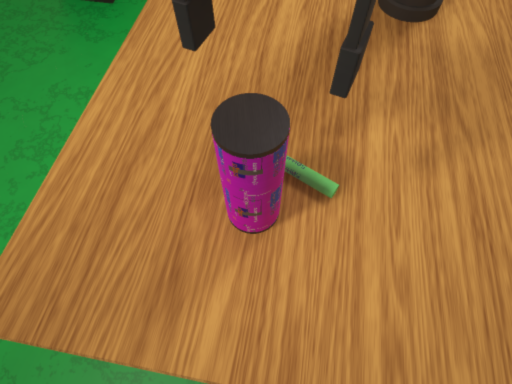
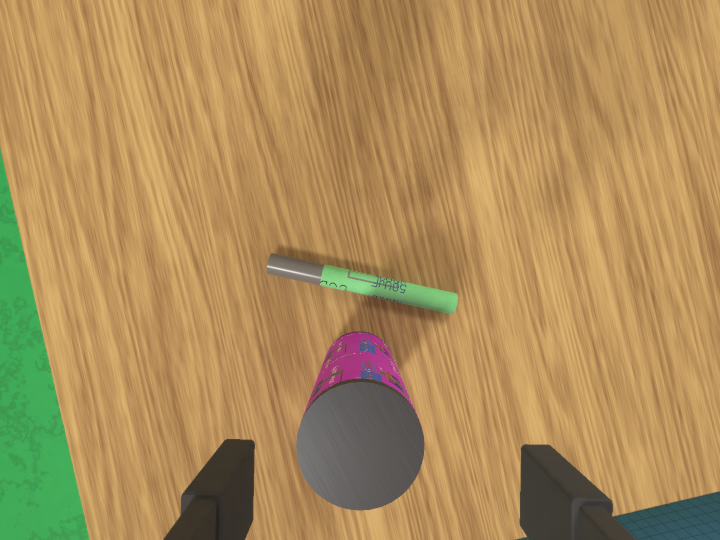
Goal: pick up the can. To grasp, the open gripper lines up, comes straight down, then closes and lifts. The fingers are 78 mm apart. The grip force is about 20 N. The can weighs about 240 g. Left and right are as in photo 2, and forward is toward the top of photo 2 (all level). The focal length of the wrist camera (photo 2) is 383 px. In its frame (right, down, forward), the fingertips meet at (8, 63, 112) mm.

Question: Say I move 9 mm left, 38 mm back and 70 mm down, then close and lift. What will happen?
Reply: It slips out as the fingers close.

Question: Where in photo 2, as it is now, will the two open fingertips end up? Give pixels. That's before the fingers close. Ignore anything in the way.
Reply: (274, 480) and (438, 482)

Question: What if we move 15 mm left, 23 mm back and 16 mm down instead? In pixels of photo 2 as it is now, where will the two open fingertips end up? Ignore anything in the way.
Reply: (222, 522) and (454, 526)

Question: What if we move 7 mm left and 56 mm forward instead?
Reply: (229, 289) and (494, 295)

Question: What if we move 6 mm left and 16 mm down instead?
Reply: (247, 455) and (480, 459)

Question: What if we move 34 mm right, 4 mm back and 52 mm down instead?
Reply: (365, 423) and (547, 426)
